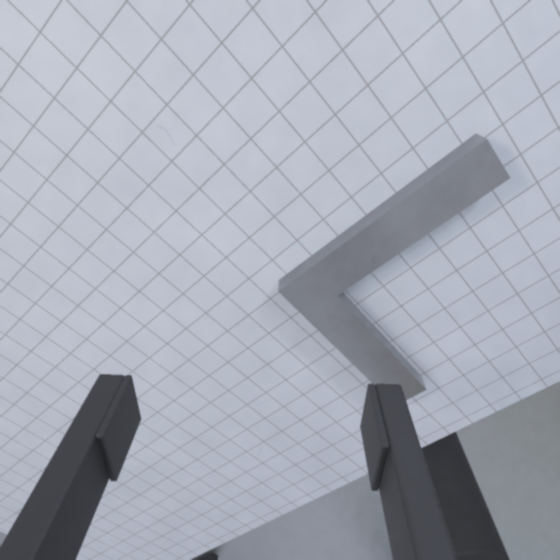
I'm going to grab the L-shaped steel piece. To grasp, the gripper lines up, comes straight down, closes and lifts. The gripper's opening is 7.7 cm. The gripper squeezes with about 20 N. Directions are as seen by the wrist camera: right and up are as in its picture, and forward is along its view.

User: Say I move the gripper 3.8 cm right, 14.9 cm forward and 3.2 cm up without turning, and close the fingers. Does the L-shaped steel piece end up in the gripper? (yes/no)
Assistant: yes
